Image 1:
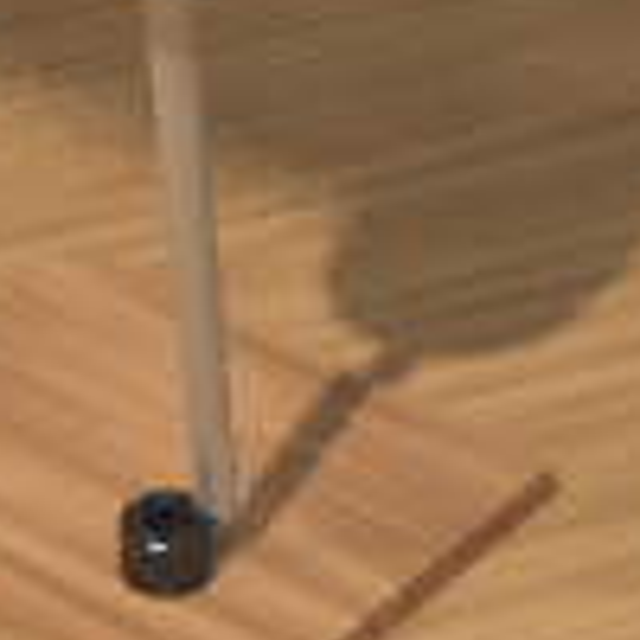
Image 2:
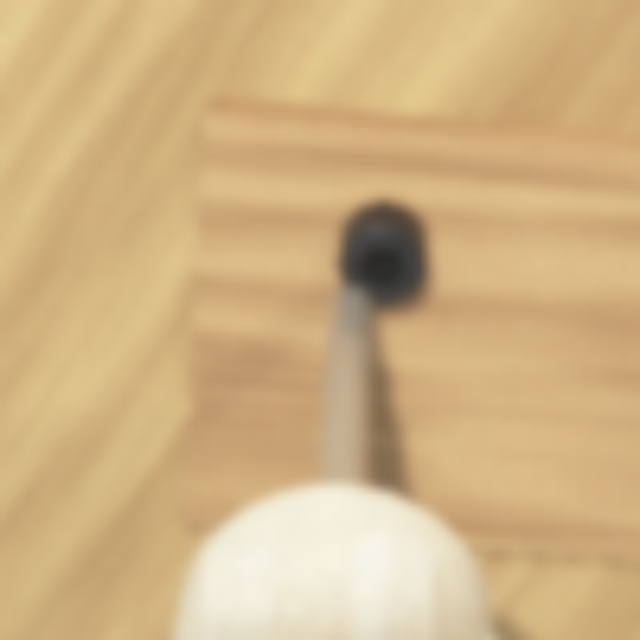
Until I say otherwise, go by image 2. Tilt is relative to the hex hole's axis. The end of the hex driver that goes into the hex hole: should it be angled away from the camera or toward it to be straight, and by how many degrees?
Toward the camera, 6°
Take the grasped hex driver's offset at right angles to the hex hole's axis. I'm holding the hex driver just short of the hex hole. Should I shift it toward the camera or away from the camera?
I should shift it toward the camera.
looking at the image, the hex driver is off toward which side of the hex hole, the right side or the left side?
the left side
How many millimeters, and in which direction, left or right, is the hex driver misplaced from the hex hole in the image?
2.2 mm, left
